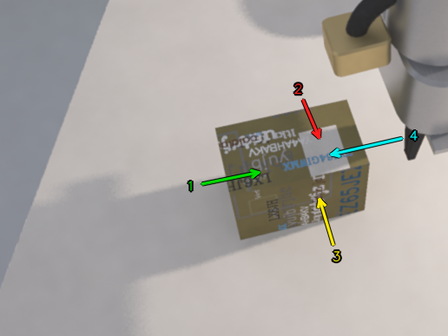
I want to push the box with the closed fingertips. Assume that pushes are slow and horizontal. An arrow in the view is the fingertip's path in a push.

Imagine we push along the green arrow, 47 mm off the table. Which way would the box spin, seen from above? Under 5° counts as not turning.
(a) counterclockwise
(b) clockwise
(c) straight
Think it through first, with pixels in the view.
The push goes from (202, 183) to (258, 172).
In the view, it goes mostly right.
The center of mass is at (292, 170). Projected to the push's height, it's at (292, 165).
The push's line passes through the center of mass.
Pushing right, through the center of mass, slides it with almost no turn.
Answer: c
